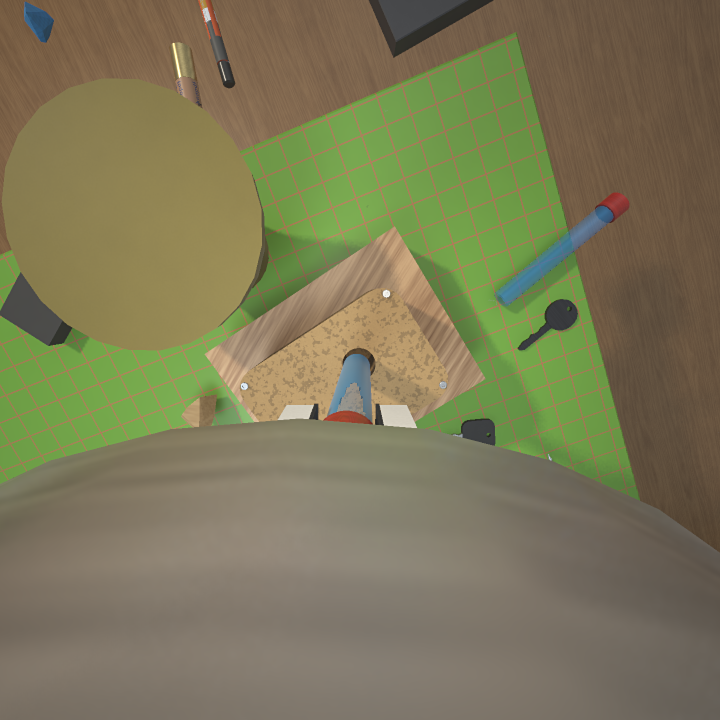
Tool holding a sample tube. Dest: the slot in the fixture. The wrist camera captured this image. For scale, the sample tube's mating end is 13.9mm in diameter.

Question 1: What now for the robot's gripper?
It's lined up and straight, so push it straight in.
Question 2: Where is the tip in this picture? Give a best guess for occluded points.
(356, 366)
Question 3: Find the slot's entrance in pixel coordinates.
(358, 364)
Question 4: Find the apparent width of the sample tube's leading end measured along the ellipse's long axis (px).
24
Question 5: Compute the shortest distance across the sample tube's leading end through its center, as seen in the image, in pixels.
23
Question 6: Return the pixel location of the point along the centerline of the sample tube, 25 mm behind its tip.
(355, 377)
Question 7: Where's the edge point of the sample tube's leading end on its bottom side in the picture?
(356, 378)
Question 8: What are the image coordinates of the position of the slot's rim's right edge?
(375, 364)
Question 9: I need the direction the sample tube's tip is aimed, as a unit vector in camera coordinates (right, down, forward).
[0.03, -0.18, 0.98]
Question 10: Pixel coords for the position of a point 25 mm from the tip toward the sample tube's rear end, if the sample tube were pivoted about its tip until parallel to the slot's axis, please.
(357, 377)
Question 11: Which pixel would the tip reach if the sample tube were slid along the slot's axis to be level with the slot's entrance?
(356, 364)
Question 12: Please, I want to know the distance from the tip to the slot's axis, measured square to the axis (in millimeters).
1.2
